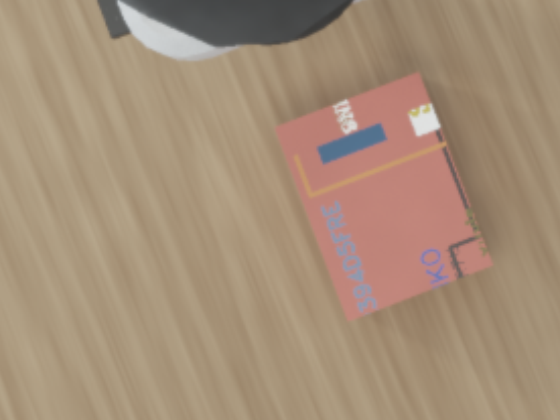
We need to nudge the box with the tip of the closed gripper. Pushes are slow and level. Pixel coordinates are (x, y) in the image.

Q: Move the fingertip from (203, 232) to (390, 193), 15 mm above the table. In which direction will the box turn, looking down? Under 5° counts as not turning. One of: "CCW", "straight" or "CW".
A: straight

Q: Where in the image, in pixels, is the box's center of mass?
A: (385, 194)
